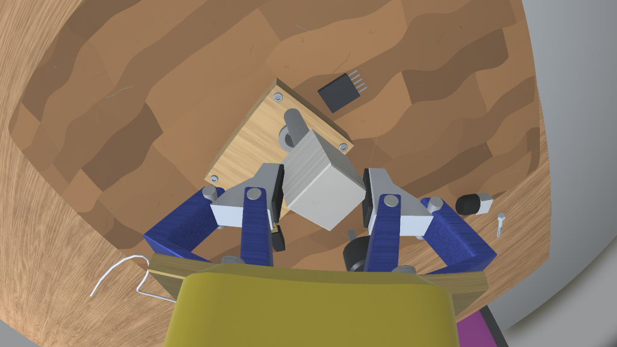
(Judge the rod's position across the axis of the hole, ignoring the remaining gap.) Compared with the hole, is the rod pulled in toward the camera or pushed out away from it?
Pulled in
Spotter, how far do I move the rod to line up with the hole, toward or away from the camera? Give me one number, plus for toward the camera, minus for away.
-20.5 mm
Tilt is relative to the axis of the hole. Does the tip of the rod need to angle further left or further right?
Further right
